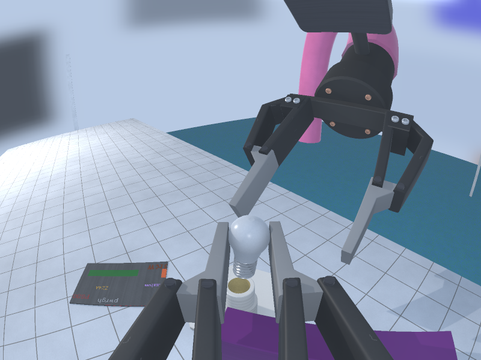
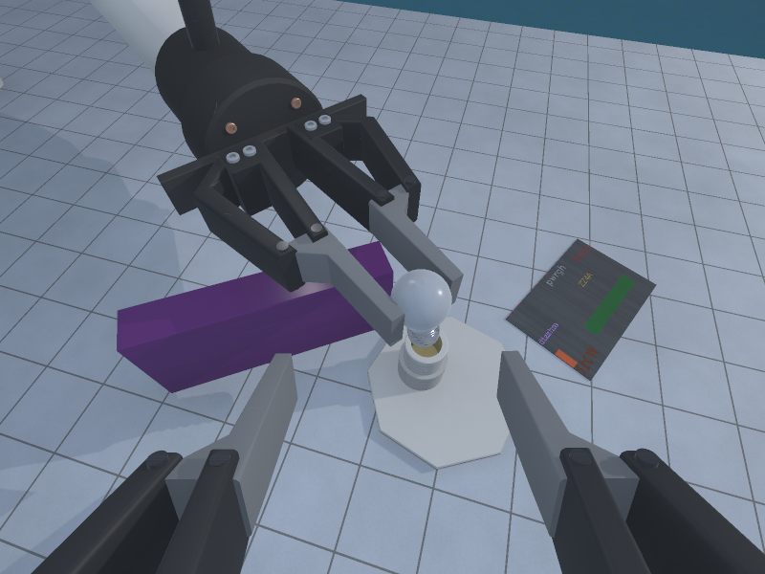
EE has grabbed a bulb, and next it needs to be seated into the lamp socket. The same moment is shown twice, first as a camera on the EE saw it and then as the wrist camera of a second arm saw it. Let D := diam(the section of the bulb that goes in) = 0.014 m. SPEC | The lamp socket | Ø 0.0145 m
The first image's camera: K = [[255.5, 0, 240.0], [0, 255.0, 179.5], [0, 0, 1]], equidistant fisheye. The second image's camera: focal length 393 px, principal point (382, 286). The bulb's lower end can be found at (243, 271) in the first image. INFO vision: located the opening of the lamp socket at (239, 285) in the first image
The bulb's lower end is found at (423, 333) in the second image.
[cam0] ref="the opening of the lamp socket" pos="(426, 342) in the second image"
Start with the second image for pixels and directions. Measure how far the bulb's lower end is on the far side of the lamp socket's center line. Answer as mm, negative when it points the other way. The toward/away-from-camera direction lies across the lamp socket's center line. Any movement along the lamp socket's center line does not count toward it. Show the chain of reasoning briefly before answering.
The second image: bottom at (423, 333), lamp socket at (426, 342)
The first image: bottom at (243, 271), lamp socket at (239, 285)
Let g be the gap along the axis, d the offset away from the second image's camera, and s the offset to the right in the second image
s ≈ -2.3 mm
In the second image it looks 3.6 mm out along the axis: 0.45 g + 0.89 d + 0.01 s = 3.6
In the first image it looks 8.6 mm out along the axis: 0.68 g - 0.42 d + 0.6 s = 8.6
Solving: g = 13.1 mm, d = -2.6 mm
Answer: -2.6
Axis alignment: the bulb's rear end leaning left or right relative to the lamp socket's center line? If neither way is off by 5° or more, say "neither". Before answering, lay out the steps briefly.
Bottom at (423, 333)
30 mm back along its center line: (420, 298)
If it were straight, that would be at (431, 296)
The difference has a component of 9.8 px left
At about 2.71 px/mm, that's 9.8 / 2.71 = 3.6 mm
Its rear end leans asin(3.6 / 30) = 7° that way, so its bottom points right
Answer: left
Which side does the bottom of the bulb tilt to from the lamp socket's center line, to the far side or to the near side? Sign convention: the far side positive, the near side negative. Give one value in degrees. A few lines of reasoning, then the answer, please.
Bottom at (423, 333)
30 mm back along its center line: (420, 298)
If it were straight, that would be at (431, 296)
The difference has a component of 3.8 px to the near side
At about 2.26 px/mm, that's 3.8 / 2.26 = 1.7 mm
Its rear end leans asin(1.7 / 30) = 3° that way, so its bottom points to the far side
Answer: 3
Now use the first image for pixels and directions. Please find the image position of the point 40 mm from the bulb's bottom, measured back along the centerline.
(251, 219)
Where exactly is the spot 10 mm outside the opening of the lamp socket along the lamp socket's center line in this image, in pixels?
(238, 274)
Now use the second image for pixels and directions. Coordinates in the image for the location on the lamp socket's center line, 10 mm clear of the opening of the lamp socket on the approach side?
(428, 332)
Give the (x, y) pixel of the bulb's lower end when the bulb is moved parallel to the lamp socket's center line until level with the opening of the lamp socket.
(420, 346)
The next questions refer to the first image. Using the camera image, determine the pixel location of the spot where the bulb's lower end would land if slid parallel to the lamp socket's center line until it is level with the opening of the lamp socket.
(244, 285)
